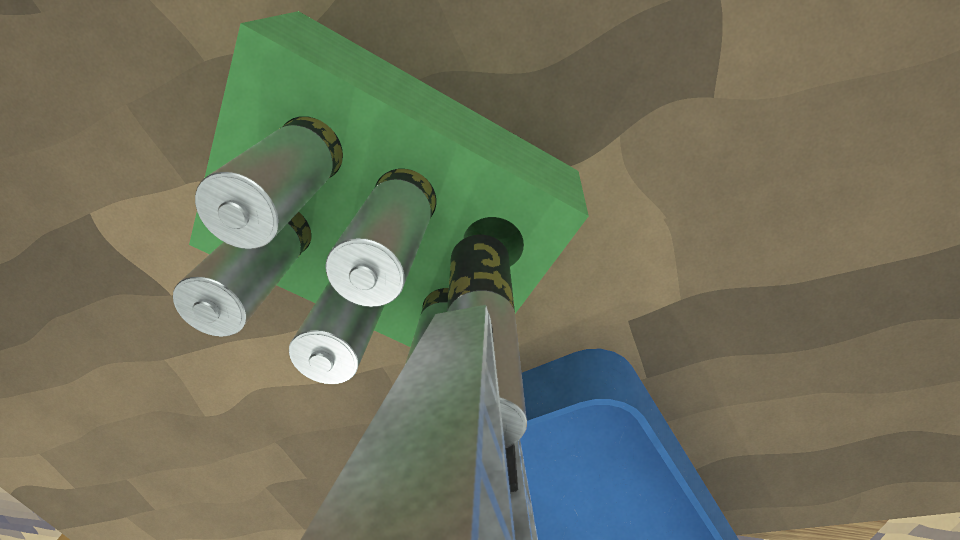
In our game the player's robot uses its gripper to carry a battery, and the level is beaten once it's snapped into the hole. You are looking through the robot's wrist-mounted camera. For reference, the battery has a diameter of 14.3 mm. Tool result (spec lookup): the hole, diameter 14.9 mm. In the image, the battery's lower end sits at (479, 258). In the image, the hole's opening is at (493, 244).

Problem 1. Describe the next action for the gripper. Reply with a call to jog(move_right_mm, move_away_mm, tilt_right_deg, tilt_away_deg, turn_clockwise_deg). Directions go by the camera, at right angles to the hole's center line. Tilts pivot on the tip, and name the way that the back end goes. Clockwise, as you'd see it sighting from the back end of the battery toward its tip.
jog(2.7, -4.0, -6, -2, 0)
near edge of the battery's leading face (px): (483, 233)
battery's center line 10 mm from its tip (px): (480, 282)
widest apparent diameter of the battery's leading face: 58 px
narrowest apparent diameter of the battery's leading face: 48 px
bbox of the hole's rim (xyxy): [462, 217, 523, 270]
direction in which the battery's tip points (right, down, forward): [0.00, -0.56, 0.83]
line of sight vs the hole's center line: 29°
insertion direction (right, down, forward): [0.10, -0.53, 0.84]
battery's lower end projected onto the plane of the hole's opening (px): (480, 257)
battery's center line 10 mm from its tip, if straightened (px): (476, 281)
